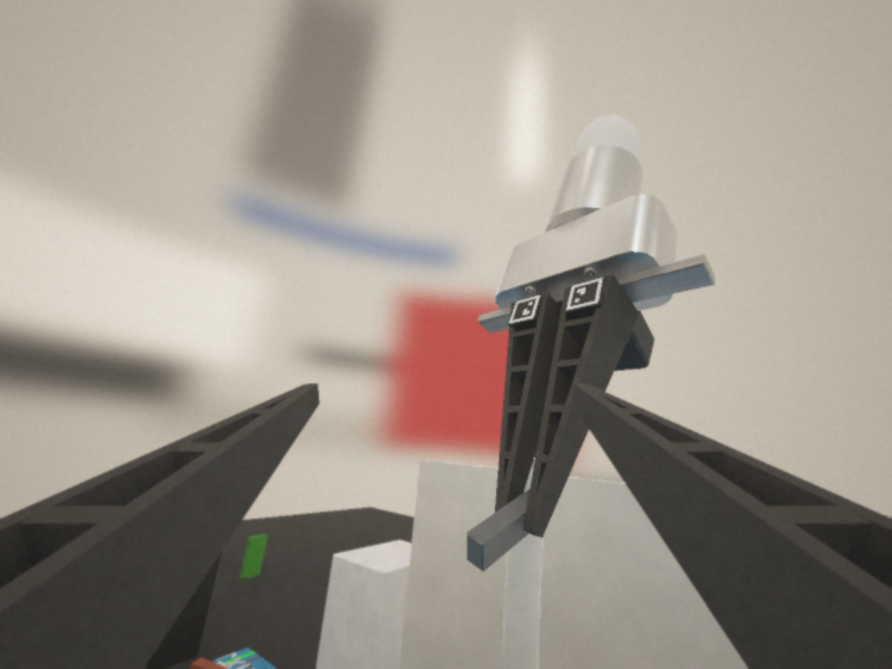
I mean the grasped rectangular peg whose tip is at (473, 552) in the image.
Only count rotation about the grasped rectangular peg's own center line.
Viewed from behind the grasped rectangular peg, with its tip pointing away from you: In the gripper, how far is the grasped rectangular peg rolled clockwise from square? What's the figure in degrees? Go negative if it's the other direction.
-16
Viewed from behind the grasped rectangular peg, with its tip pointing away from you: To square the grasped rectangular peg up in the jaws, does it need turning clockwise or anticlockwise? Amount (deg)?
Clockwise, 16 deg
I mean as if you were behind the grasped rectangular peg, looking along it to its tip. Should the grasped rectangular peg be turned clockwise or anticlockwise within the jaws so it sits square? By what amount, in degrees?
Clockwise, 16 deg
